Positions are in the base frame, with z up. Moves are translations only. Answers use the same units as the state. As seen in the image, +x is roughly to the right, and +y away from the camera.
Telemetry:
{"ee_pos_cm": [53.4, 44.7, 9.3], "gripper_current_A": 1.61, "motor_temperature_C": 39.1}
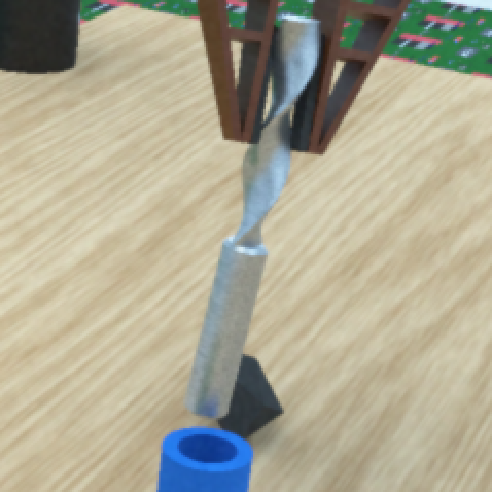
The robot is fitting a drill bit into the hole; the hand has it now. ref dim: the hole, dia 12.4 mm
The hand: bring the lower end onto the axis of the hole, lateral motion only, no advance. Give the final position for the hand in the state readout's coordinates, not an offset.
[53.5, 43.3, 9.3]
